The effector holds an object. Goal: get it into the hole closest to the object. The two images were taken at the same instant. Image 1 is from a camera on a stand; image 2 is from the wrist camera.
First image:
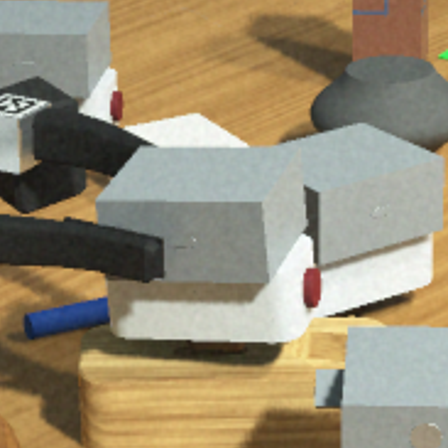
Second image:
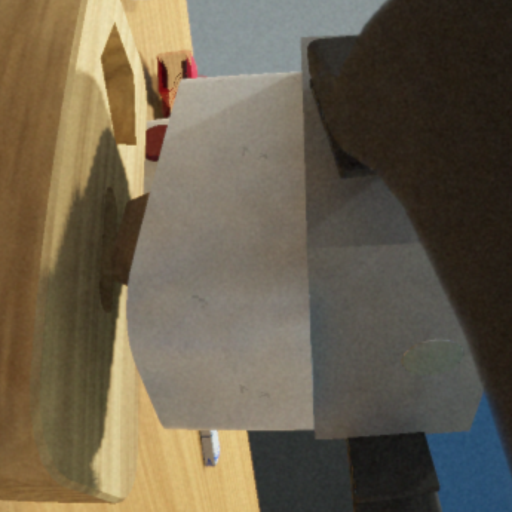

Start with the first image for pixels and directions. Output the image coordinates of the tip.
[217, 346]
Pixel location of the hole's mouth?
[210, 350]
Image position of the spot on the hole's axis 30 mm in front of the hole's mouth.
[207, 249]
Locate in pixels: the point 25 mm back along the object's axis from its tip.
[208, 262]
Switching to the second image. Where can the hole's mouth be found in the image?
[108, 248]
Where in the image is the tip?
[122, 239]
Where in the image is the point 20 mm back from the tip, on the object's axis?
[255, 234]
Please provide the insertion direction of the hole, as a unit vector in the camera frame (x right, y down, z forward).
[-0.99, 0.11, 0.07]
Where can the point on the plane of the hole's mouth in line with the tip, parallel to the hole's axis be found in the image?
[111, 240]
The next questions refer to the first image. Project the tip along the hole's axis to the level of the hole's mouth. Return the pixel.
[217, 352]
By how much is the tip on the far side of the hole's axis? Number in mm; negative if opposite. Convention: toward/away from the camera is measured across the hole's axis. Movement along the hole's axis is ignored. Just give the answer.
-1
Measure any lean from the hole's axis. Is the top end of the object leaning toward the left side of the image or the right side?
Left side
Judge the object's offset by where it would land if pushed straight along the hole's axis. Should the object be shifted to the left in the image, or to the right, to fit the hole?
It should be shifted to the left.
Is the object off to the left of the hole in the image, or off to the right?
It's off to the right.
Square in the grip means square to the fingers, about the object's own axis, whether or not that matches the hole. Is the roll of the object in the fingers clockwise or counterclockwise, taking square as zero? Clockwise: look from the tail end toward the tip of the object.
counterclockwise
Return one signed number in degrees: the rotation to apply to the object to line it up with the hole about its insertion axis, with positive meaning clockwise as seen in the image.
-17
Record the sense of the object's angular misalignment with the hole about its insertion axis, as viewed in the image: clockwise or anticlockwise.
clockwise
